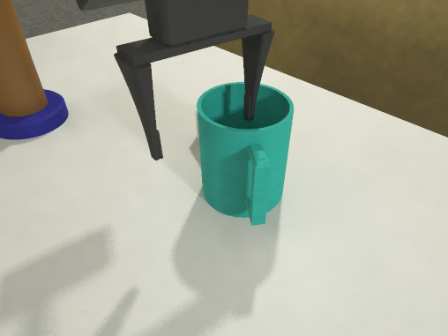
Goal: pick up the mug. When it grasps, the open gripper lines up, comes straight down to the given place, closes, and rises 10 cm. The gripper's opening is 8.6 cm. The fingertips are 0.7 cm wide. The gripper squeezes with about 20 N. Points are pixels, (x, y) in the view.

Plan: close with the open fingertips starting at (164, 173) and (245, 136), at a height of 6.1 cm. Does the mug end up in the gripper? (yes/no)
yes
